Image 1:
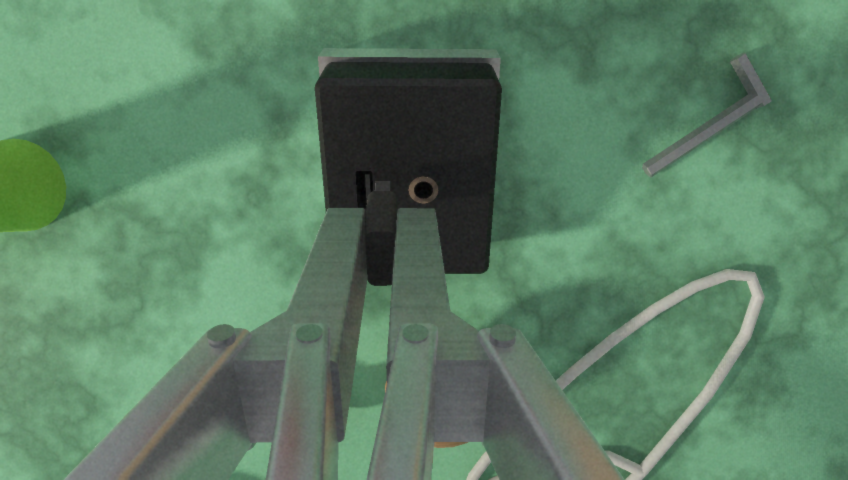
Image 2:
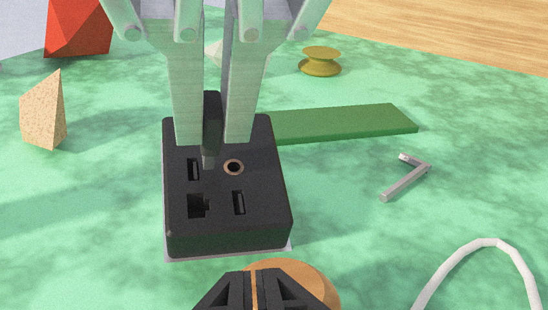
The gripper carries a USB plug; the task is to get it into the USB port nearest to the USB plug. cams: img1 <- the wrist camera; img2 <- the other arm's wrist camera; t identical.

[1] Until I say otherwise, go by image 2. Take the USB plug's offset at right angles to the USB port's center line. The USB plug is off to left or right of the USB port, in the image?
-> Right
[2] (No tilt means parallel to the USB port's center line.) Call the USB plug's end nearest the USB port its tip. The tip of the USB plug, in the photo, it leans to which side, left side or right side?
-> left
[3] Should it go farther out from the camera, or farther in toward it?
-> Farther in toward the camera, 1 mm.
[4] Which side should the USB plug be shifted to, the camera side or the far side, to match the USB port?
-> The camera side, 1 mm.
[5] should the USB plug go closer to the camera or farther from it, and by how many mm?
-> closer to the camera, 1 mm
